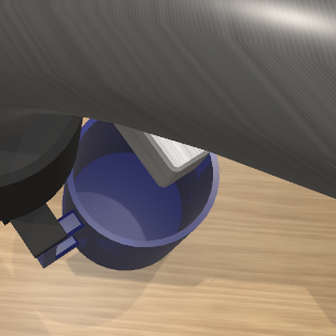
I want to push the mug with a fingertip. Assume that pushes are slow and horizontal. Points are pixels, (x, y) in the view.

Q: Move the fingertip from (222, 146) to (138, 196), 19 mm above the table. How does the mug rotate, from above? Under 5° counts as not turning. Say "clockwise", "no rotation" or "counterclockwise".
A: no rotation
